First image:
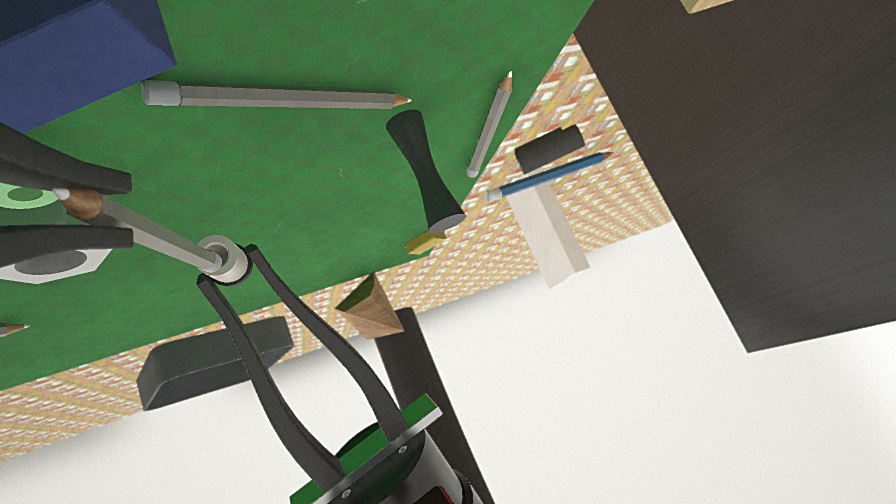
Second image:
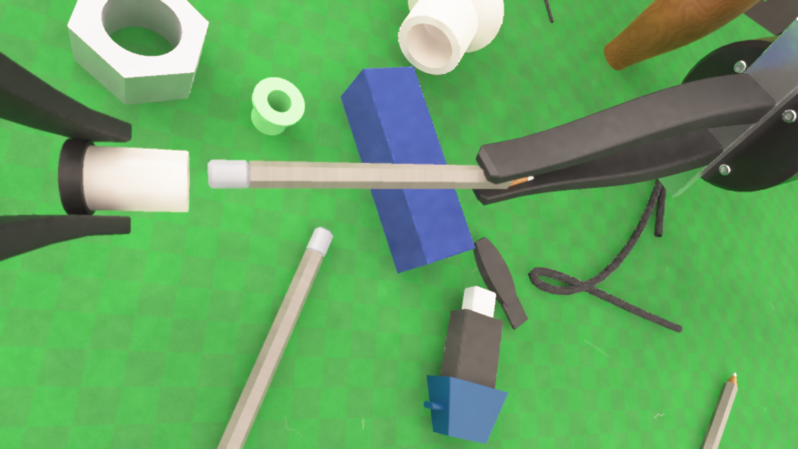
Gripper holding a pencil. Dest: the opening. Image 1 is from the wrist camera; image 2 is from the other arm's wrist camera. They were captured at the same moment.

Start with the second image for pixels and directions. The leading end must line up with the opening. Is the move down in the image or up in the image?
Down
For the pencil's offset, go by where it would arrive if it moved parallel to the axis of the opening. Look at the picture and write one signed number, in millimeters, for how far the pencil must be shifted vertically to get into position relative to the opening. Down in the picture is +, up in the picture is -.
+2.4 mm
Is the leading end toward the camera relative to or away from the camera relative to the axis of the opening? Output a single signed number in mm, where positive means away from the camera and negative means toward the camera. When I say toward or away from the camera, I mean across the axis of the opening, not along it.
-3.2
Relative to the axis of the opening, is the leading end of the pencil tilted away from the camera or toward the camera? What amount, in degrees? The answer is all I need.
0°
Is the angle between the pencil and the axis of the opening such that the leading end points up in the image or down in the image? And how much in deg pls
Down, 2°
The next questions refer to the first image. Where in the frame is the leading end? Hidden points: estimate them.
[212, 262]
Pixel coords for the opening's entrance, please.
[215, 255]
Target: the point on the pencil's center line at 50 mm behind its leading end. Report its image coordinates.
[167, 242]
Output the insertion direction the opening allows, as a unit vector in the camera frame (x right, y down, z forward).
[-0.19, 0.18, 0.97]
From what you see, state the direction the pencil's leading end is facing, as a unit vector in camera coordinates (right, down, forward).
[-0.16, 0.15, 0.98]
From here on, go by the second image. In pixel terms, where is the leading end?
[208, 174]
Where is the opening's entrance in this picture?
[188, 181]
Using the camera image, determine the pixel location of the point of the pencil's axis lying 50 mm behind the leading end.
[376, 176]
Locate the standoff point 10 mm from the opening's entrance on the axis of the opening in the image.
[225, 183]
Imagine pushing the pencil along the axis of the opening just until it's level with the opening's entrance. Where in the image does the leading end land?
[187, 173]
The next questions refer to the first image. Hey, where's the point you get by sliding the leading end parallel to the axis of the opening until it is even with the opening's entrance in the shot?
[215, 264]
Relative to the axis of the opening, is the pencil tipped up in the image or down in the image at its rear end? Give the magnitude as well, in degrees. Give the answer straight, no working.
Down, 2°
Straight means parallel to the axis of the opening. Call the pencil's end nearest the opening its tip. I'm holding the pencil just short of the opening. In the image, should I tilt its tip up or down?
Down
